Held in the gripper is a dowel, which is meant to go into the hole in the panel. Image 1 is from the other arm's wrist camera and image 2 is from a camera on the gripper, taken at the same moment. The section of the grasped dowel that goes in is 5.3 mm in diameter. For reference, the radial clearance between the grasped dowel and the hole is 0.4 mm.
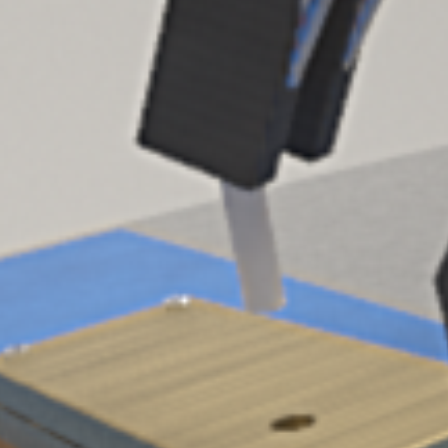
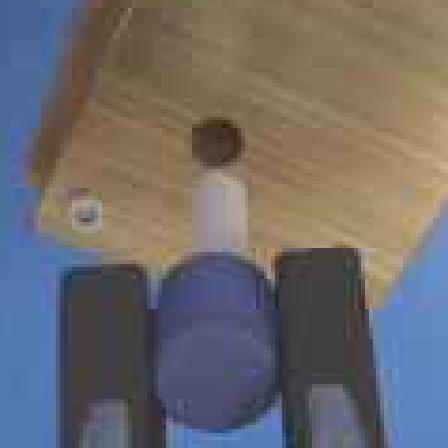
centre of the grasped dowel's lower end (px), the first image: [265, 308]
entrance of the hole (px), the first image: [293, 422]
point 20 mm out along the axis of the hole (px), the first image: [270, 270]
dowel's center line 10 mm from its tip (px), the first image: [250, 230]
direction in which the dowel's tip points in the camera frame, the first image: [0.22, 0.94, 0.27]
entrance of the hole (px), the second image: [216, 142]
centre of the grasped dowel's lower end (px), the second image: [218, 194]
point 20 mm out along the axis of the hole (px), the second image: [218, 233]
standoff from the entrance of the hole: 15.2 mm
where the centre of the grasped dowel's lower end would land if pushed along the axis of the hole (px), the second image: [217, 129]
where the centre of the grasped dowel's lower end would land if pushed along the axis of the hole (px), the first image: [282, 422]
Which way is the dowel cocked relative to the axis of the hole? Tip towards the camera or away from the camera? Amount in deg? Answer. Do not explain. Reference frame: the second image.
1° away
